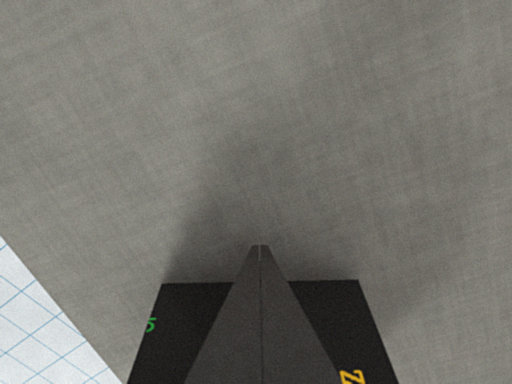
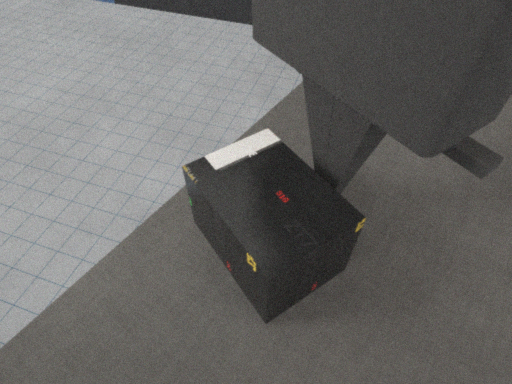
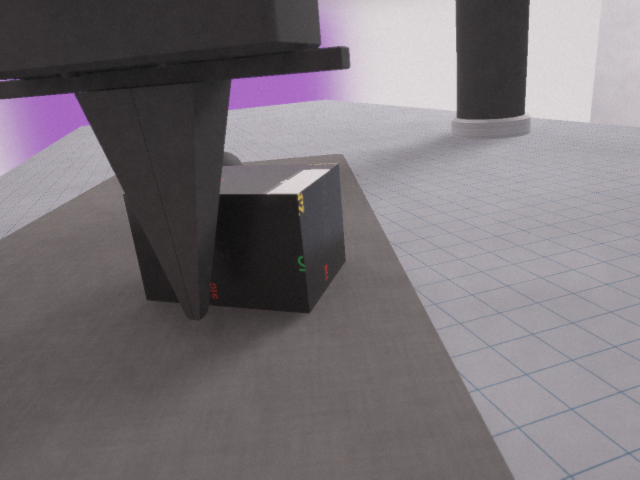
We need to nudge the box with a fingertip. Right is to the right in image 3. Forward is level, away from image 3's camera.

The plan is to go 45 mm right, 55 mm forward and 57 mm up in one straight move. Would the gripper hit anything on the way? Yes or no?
Yes
